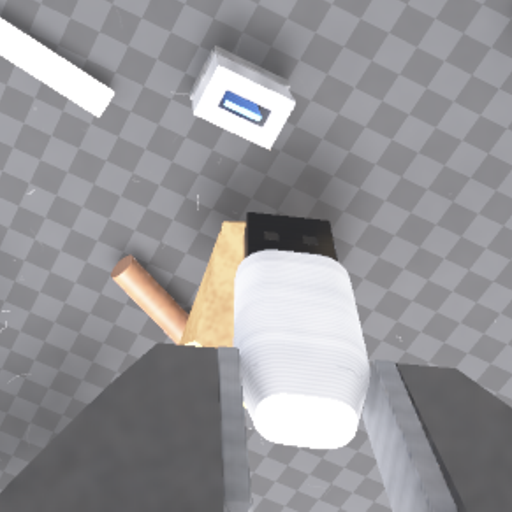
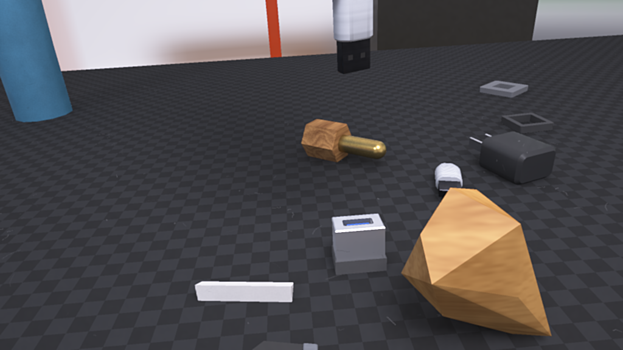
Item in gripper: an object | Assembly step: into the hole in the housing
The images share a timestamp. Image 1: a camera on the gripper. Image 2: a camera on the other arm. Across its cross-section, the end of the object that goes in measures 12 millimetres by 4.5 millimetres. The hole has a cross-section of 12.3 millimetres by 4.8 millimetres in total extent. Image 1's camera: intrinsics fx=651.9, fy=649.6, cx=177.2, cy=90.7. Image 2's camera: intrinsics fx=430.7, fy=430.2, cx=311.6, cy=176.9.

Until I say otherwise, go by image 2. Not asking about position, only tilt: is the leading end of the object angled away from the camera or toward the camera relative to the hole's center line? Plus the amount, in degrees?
away, 9°

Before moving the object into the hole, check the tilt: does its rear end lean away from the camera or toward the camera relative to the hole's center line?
toward

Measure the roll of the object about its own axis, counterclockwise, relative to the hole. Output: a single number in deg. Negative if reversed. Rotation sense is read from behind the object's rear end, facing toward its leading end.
22

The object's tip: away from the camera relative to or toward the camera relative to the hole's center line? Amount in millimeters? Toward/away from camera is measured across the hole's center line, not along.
away, 1.0 mm

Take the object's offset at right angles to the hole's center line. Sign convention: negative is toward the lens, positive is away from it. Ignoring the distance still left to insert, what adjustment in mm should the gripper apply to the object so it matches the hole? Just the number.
-1.0

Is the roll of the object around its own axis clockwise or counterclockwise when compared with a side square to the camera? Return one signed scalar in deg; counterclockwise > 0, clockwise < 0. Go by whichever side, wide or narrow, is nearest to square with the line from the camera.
31

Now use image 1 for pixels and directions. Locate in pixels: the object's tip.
(286, 228)

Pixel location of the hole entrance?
(244, 108)

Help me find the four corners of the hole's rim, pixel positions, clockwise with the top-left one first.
(226, 89), (271, 110), (262, 127), (217, 106)

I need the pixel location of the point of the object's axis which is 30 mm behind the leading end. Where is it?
(302, 394)

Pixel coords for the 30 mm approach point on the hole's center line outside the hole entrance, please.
(258, 152)

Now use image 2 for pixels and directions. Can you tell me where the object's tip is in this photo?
(353, 70)

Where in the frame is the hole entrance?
(357, 221)

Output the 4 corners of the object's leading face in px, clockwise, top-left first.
(337, 71), (364, 66), (370, 68), (343, 74)

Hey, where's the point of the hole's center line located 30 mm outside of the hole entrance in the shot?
(356, 156)

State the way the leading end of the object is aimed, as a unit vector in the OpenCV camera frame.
[0.07, 0.86, 0.50]

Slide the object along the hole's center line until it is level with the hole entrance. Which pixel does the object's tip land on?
(357, 220)

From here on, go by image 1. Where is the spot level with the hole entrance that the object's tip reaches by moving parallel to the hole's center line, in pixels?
(246, 104)

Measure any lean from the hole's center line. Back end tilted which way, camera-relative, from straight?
Away from the camera.
